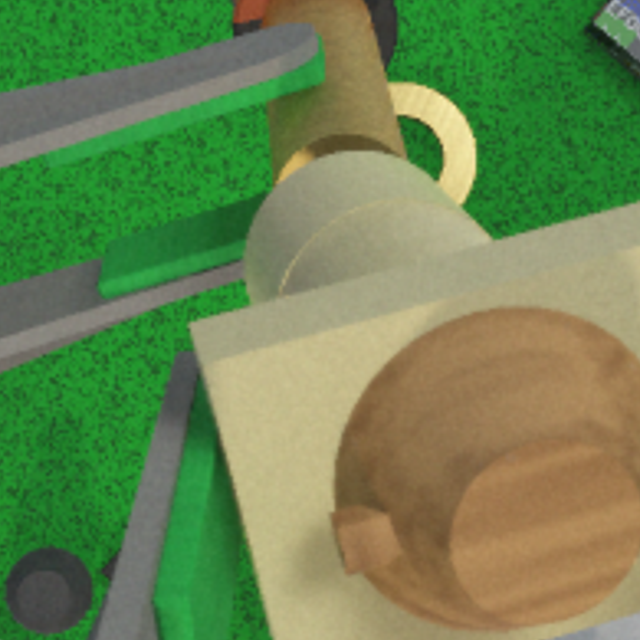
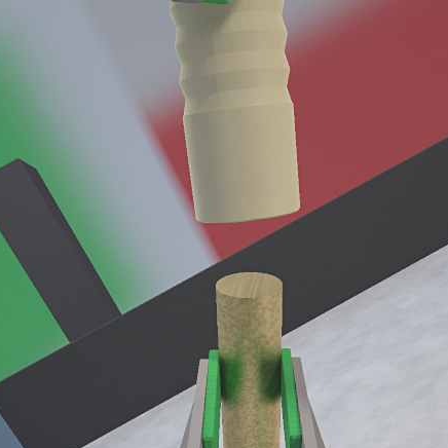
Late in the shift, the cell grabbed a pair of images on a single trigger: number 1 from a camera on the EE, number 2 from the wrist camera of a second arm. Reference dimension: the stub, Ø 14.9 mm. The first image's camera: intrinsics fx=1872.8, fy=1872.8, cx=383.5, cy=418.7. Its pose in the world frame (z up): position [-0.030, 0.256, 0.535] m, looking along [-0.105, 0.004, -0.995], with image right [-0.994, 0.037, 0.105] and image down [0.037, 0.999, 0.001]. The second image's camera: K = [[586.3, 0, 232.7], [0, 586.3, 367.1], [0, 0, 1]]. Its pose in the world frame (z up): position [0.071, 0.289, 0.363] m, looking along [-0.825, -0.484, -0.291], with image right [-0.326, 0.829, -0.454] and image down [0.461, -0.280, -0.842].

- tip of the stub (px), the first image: (345, 201)
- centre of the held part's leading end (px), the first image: (354, 260)
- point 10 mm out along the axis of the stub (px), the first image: (351, 237)
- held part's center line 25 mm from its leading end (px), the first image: (409, 337)
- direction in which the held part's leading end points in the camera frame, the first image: [-0.20, -0.34, 0.92]
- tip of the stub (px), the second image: (249, 284)
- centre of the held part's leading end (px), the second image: (248, 214)
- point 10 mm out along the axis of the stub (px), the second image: (248, 241)
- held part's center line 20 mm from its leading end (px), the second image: (237, 111)
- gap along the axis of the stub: 16 mm
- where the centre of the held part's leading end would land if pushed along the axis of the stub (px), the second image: (249, 284)
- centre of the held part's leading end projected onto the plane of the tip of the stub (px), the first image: (345, 201)
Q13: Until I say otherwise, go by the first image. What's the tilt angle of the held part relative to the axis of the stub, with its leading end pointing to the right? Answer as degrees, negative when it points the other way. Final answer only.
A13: -8
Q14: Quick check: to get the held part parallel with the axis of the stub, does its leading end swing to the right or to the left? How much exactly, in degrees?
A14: 8 degrees right
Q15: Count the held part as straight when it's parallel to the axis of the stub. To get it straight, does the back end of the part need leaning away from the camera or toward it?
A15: Away from the camera
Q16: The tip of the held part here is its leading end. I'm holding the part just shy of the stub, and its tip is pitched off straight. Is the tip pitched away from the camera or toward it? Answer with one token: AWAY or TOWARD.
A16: AWAY
